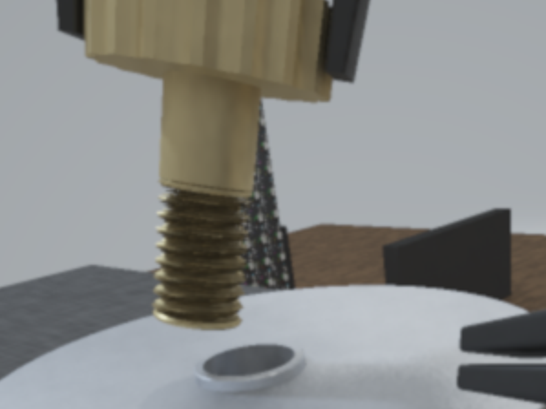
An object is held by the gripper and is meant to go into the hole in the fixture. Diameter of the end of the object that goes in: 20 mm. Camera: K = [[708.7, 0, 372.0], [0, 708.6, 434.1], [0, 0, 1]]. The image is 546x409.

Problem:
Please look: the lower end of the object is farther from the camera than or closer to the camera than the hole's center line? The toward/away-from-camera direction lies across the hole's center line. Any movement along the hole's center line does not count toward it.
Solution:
Farther

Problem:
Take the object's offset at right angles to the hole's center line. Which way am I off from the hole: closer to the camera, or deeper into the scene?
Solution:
Deeper into the scene.
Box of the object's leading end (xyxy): [155, 311, 238, 330]
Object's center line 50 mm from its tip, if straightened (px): (146, 72)

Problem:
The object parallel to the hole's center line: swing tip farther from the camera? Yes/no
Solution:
Yes
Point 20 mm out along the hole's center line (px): (233, 272)
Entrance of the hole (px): (249, 359)
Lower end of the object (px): (197, 320)

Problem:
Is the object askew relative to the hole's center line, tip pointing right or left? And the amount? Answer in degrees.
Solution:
Left, 15°

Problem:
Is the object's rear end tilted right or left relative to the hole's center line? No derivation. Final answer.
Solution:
Right
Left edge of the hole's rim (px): (202, 367)
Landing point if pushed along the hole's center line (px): (206, 362)
